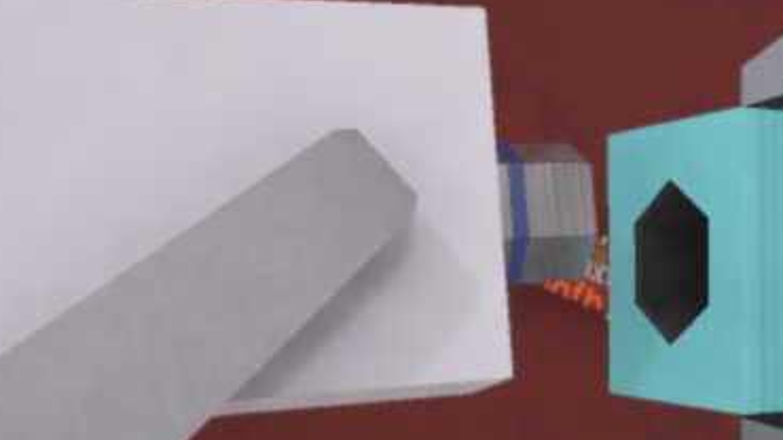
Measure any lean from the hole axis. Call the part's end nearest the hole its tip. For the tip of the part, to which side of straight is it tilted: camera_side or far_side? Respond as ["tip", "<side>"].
["tip", "camera_side"]
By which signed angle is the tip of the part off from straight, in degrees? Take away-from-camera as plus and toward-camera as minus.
-11°
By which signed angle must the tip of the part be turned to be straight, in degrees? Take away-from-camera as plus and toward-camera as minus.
+11°
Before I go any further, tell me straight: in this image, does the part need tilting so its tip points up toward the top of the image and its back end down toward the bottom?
No
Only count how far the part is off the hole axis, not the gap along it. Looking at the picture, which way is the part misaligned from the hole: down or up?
Up
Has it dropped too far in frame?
No
